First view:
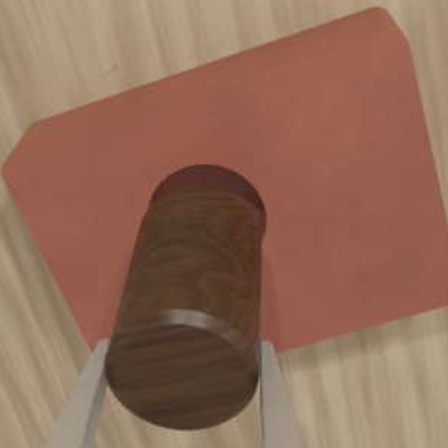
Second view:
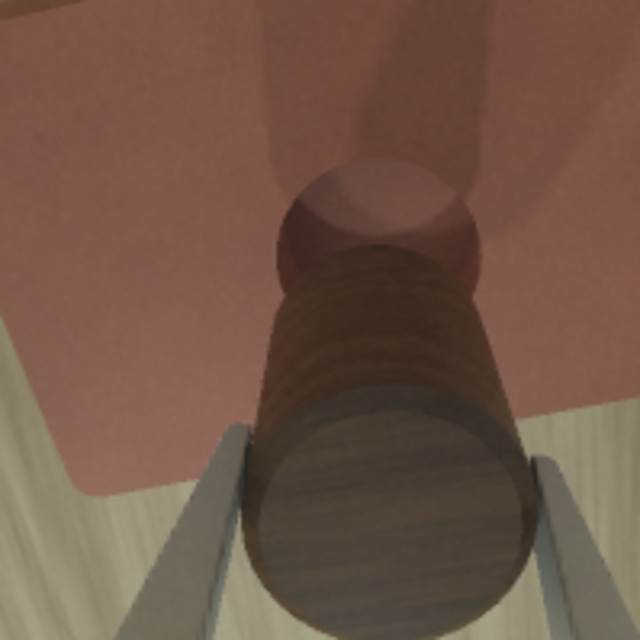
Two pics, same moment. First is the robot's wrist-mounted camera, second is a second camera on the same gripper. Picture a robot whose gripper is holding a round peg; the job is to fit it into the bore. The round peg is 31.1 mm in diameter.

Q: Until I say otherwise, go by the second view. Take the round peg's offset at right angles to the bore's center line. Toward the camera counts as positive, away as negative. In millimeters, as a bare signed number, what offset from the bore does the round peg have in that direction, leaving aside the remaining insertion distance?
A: -4.8

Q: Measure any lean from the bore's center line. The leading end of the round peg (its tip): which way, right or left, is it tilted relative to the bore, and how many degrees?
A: Left, 2°

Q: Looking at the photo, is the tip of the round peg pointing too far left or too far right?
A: It's pointing too far left.

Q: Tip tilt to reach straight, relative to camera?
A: 5° toward the camera.

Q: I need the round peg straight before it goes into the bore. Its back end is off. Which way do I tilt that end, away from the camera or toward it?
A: Away from the camera.

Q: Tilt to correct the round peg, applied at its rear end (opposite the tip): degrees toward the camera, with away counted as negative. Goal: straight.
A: -5°
